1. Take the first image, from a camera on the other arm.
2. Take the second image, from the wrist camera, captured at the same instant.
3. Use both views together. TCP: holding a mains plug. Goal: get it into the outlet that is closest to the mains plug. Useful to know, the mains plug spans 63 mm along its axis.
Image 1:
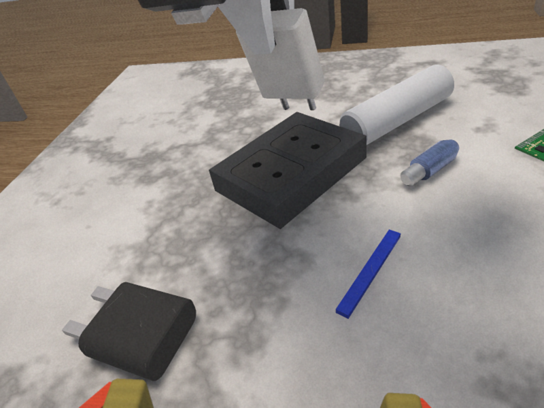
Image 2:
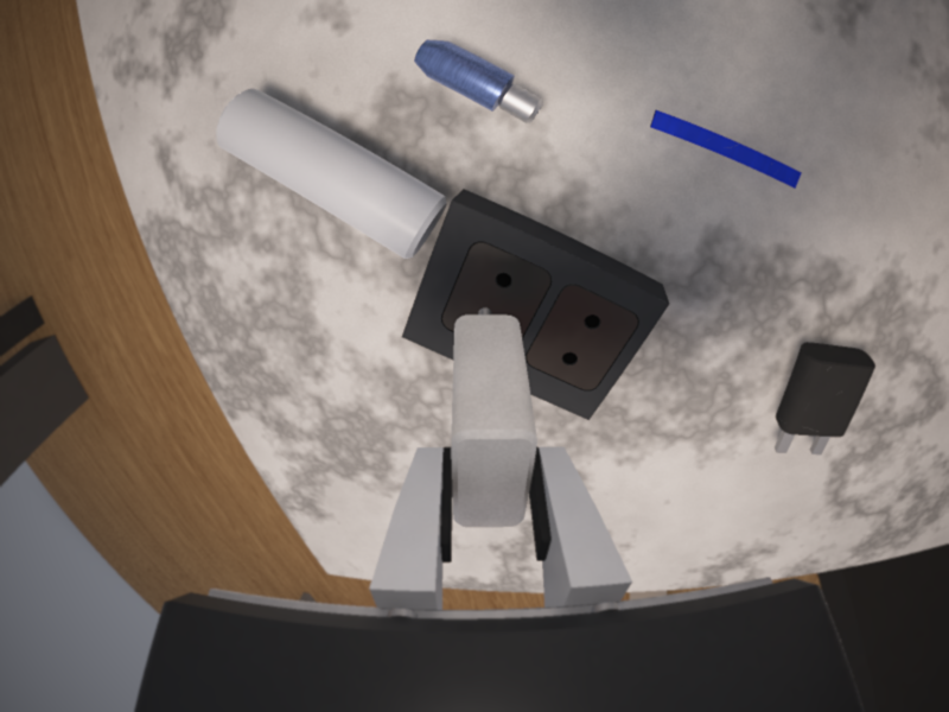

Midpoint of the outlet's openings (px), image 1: (304, 142)
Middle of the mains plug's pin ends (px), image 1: (299, 108)
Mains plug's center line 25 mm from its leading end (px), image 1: (289, 76)
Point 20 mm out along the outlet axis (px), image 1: (301, 116)
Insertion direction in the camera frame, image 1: [0.14, 0.75, 0.65]
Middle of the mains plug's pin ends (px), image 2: (484, 336)
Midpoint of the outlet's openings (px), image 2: (494, 300)
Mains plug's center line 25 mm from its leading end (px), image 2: (486, 385)
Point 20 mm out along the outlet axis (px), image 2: (484, 325)
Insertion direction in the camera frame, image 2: [0.18, -0.53, 0.83]
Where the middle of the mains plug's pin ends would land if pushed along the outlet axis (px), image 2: (497, 302)
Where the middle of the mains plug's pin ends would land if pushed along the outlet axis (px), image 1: (303, 143)

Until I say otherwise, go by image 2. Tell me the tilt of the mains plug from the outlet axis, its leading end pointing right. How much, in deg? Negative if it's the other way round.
-14

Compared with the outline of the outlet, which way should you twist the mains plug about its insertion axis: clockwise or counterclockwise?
Twist it clockwise.

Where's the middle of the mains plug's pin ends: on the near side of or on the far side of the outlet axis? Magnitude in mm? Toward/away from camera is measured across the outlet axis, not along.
0.1 mm to the far side

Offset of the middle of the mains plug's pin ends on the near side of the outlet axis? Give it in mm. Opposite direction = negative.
-0.1
